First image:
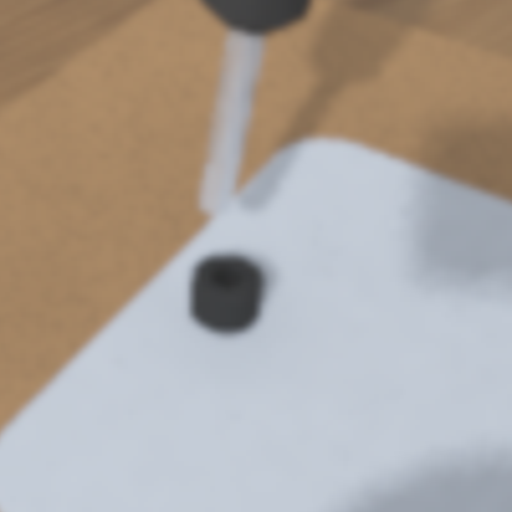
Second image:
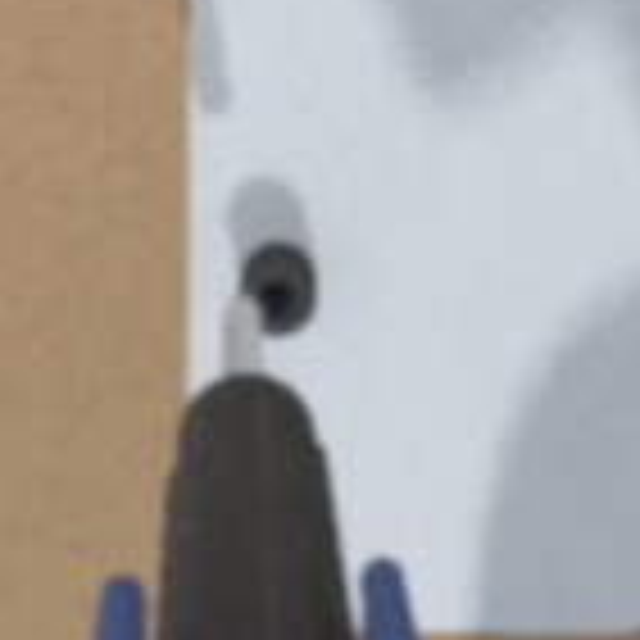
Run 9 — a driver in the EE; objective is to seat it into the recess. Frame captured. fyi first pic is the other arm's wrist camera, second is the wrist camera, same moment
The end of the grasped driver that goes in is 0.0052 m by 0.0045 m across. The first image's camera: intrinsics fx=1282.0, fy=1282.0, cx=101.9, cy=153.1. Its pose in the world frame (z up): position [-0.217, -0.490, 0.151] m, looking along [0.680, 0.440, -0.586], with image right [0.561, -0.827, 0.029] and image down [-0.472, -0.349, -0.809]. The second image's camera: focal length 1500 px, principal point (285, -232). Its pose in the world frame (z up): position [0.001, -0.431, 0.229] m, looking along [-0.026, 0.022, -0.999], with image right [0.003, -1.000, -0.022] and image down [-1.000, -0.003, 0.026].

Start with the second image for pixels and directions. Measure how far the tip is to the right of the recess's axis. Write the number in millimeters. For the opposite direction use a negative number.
-4.8
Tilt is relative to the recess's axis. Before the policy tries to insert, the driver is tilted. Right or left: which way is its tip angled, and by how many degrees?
Left, 3.9 degrees
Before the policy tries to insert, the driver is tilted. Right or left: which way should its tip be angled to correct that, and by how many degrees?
Right, 3.9 degrees
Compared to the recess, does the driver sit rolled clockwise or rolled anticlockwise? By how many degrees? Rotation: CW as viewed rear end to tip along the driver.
Unclear from this view: probably between 10.0° clockwise and 20.0° anticlockwise. A closer look or another angle would help.
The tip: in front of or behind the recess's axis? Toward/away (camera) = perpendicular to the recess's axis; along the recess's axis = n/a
in front
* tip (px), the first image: (214, 206)
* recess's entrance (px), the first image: (228, 275)
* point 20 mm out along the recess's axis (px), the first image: (240, 172)
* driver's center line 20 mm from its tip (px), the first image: (234, 100)
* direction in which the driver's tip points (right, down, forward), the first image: [-0.09, 0.79, 0.61]
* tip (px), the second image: (241, 312)
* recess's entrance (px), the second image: (277, 298)
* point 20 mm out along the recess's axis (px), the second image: (273, 358)
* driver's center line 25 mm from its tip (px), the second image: (244, 393)
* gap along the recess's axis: 10.2 mm
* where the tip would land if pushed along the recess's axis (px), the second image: (244, 284)
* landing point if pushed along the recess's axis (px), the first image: (209, 257)
